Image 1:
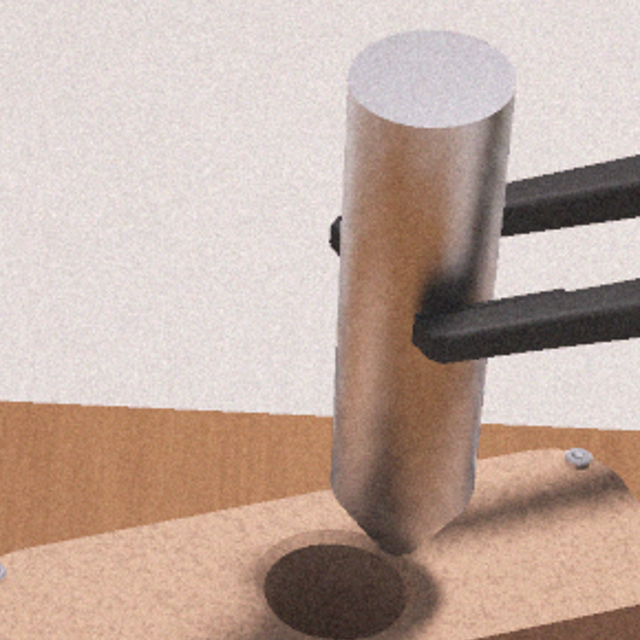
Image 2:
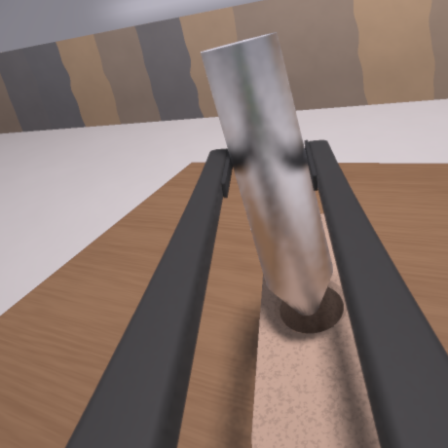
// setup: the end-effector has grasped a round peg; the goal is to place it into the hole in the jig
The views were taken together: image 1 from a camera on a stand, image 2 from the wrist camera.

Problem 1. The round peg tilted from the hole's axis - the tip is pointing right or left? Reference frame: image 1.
right
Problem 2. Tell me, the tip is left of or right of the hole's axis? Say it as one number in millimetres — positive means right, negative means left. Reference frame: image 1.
10
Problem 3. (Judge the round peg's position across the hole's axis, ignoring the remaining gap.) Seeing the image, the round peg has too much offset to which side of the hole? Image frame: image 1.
The right
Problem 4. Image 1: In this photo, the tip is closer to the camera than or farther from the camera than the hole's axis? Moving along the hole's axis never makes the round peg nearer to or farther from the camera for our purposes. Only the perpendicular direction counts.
farther
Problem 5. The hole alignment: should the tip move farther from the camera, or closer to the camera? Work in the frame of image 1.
closer
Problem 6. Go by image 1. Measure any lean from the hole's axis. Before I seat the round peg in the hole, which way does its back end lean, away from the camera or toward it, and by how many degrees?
Toward the camera, by 5.1 degrees.
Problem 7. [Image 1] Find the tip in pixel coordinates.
[397, 539]
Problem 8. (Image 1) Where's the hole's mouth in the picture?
[336, 583]
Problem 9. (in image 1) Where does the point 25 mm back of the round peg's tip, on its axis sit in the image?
[405, 434]
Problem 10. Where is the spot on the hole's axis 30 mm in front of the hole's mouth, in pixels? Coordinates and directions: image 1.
[350, 449]
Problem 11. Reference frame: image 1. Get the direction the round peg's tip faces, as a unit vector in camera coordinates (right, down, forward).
[0.06, 0.69, 0.72]
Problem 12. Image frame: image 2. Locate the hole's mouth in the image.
[310, 303]
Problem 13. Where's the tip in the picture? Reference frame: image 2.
[307, 307]
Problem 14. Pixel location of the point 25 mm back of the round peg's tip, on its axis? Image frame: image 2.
[291, 246]
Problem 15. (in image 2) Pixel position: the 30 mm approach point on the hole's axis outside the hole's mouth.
[298, 237]
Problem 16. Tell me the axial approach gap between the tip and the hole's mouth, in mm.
8
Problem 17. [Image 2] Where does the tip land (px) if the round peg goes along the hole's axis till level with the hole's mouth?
[311, 325]
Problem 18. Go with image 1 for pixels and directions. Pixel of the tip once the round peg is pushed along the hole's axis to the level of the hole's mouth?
[393, 573]
